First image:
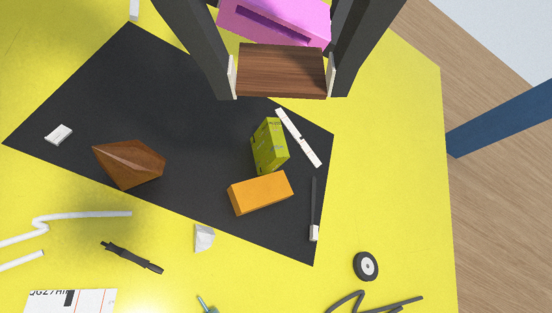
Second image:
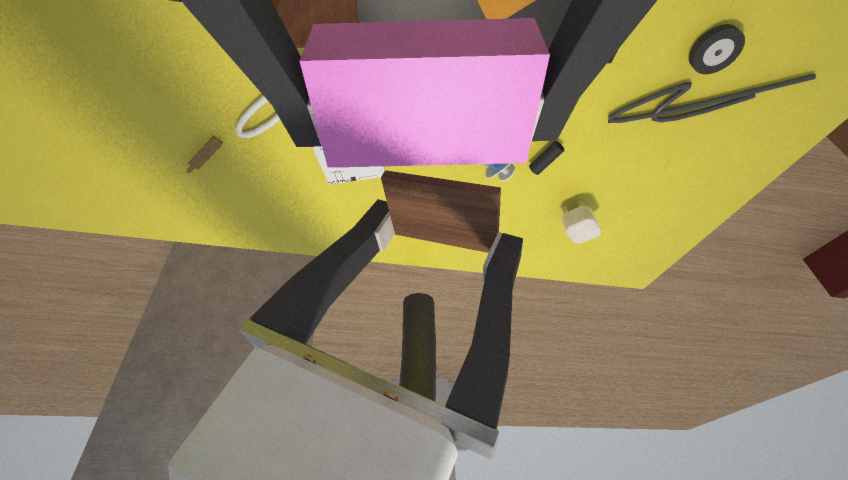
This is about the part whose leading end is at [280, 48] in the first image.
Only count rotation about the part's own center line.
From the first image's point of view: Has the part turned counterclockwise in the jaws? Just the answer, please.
no
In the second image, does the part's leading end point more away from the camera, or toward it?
toward
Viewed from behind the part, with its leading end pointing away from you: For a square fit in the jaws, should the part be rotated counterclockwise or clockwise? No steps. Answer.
counterclockwise
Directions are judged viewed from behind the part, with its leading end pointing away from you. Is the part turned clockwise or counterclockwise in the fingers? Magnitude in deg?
clockwise, 6 degrees
